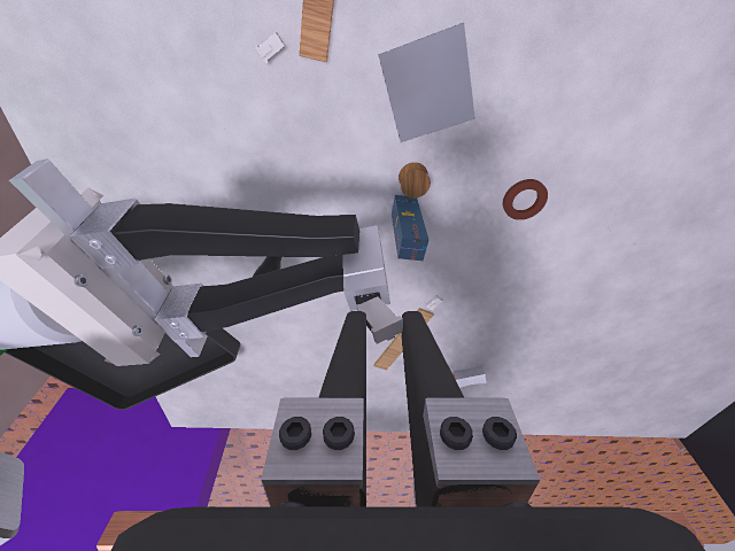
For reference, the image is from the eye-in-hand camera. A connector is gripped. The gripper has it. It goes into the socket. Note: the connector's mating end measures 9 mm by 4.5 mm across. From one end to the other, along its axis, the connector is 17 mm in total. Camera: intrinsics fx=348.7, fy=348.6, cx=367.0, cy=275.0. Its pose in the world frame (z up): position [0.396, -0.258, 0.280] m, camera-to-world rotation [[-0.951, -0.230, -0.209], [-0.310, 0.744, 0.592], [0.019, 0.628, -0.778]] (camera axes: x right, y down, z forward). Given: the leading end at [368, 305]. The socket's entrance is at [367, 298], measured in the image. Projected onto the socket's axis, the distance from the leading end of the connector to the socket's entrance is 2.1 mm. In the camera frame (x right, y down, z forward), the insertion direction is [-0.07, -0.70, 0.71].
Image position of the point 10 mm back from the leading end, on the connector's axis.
[380, 320]

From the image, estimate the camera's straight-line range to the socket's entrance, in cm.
12.6 cm

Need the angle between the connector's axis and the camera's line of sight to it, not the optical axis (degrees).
39

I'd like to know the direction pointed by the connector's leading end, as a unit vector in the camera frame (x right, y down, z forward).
[-0.40, -0.41, 0.82]

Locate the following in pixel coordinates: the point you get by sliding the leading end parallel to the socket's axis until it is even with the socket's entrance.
[367, 301]

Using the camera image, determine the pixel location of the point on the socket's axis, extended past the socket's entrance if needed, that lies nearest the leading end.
[368, 302]

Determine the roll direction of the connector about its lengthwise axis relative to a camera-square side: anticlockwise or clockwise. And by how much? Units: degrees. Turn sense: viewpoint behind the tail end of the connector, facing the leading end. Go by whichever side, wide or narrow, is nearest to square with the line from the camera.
20° clockwise

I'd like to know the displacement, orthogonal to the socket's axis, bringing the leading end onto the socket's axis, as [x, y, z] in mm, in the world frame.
[0.5, -1.5, 0.2]

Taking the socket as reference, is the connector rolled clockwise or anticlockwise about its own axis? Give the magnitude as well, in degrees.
2° clockwise

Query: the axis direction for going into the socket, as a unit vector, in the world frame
[0.08, -0.08, -0.99]

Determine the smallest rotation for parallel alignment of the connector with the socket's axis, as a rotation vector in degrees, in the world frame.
[-22, 14, -3]

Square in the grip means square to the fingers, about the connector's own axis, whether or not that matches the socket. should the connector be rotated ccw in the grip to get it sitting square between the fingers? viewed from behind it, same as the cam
no

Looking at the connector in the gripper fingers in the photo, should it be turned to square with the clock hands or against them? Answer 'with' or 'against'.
with

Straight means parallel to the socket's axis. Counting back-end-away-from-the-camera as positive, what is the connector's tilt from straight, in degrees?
-16 degrees
